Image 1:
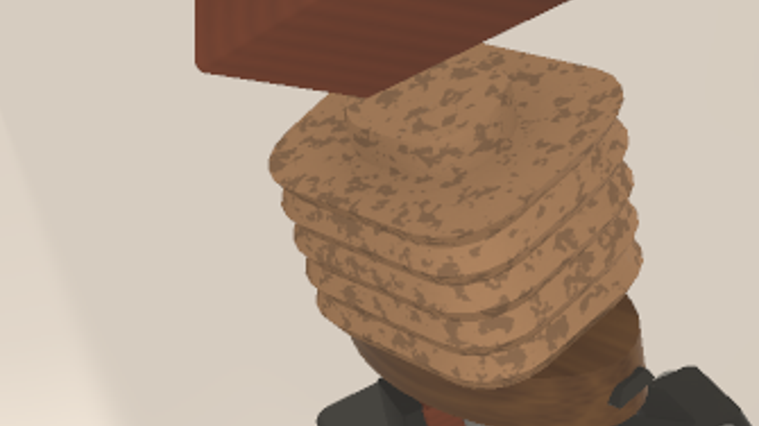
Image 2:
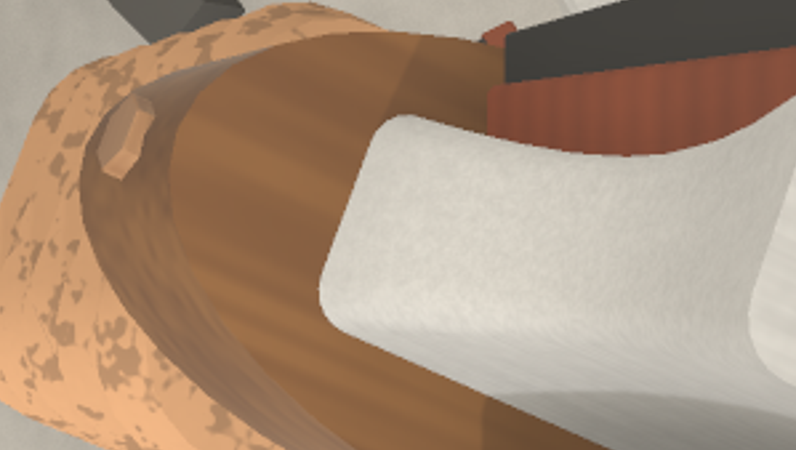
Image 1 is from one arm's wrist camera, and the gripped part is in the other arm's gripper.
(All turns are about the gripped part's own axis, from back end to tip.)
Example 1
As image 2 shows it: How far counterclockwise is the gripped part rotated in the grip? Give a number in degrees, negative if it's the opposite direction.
-23
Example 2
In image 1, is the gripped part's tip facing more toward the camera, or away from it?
toward
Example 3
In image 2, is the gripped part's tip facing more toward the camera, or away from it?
away
